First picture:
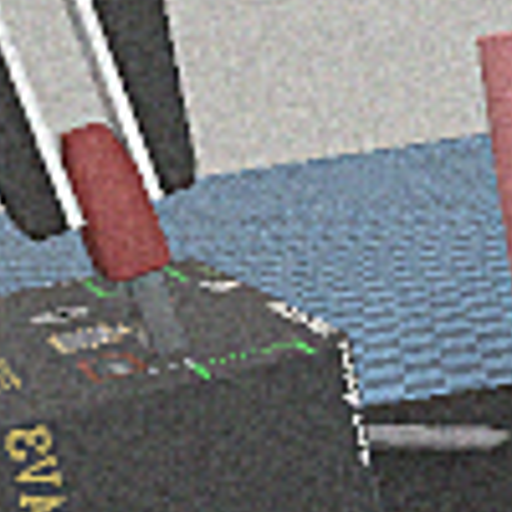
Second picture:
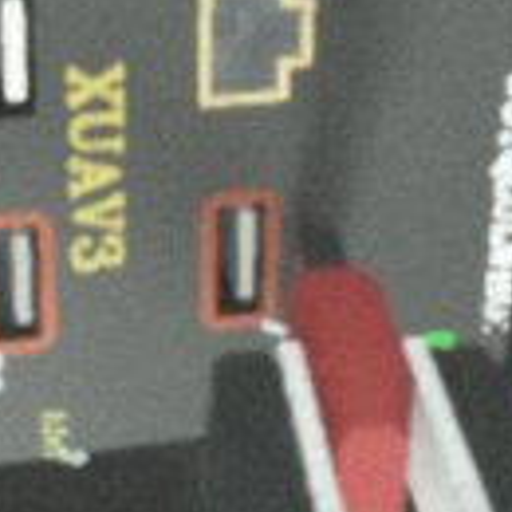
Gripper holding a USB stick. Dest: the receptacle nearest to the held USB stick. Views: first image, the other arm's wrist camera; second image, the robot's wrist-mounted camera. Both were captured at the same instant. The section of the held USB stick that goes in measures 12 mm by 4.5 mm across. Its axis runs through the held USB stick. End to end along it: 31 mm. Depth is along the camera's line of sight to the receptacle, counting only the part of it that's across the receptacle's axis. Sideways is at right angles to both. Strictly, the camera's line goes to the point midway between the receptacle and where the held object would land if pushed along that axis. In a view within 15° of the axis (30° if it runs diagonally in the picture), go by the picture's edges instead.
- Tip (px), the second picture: (312, 281)
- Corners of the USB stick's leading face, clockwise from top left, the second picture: (291, 228), (337, 227), (331, 331), (287, 333)
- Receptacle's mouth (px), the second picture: (240, 260)

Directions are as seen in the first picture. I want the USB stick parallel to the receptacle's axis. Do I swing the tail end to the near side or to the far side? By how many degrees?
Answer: Far side, 2.1 degrees

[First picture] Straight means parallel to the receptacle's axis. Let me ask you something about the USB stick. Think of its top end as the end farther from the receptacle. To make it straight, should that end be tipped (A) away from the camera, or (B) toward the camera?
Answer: A
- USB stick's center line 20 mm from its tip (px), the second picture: (346, 399)
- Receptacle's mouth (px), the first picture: (111, 366)
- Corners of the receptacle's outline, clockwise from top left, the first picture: (84, 362), (122, 354), (139, 369), (100, 379)
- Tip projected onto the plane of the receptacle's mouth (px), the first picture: (166, 357)
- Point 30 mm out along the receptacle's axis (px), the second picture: (337, 439)
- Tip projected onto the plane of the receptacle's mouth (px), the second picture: (307, 273)
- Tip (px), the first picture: (164, 346)

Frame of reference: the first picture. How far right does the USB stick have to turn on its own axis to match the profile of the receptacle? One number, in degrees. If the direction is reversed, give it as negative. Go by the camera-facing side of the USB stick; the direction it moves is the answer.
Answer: 0.0
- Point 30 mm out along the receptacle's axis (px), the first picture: (66, 151)
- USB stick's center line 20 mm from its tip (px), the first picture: (112, 211)
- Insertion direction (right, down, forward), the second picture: [-0.21, -0.35, 0.91]
